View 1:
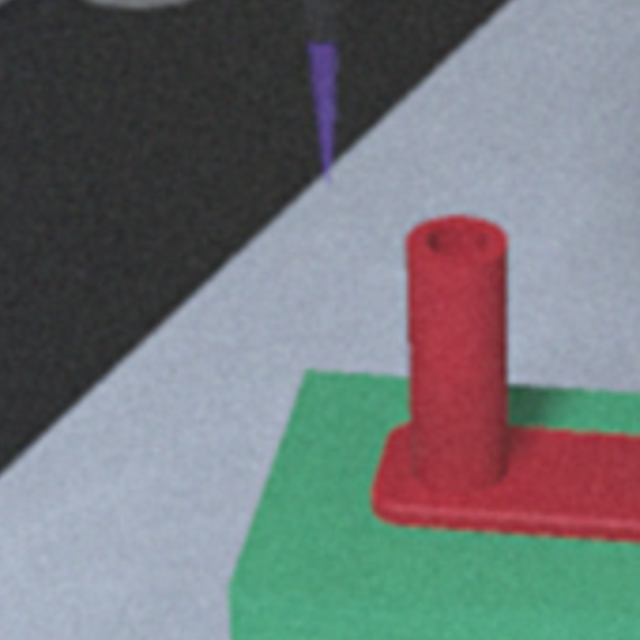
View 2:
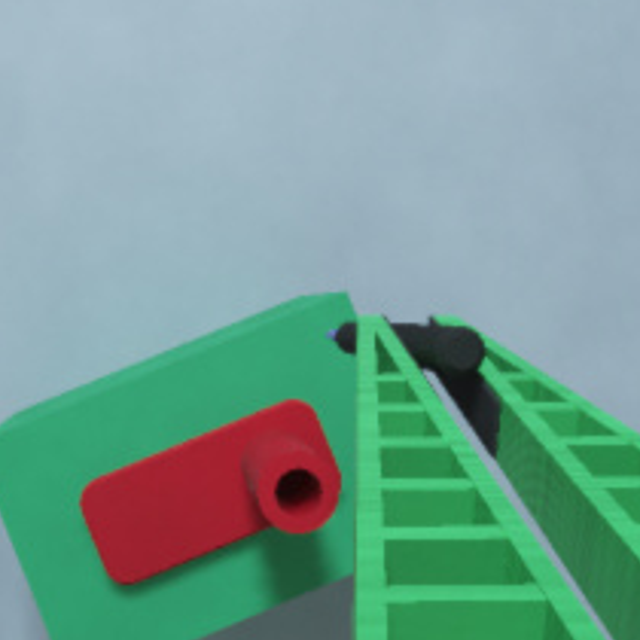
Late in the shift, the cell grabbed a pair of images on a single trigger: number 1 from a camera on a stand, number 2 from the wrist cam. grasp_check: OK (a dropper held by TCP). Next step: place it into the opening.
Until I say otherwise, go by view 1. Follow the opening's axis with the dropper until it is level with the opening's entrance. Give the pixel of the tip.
[334, 332]

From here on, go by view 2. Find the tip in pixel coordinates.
[327, 334]

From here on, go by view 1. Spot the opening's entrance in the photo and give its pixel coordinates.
[456, 240]

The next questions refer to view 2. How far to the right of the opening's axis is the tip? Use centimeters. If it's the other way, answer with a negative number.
0.25

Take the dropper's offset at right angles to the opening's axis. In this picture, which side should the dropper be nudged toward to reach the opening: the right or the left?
It should be nudged toward the left.

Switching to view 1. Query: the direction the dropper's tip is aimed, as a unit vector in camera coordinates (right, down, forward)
[-0.05, 0.85, 0.53]

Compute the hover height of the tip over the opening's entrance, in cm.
3.14

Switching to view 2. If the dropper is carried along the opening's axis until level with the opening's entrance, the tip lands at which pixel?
[308, 331]

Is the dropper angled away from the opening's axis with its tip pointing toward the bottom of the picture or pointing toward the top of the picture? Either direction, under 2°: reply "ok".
ok

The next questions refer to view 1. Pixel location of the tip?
[328, 184]

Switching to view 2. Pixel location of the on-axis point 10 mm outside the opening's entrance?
[304, 498]

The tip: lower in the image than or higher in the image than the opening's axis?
higher

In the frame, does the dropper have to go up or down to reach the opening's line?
It has to go down in the frame.

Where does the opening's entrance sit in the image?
[298, 492]
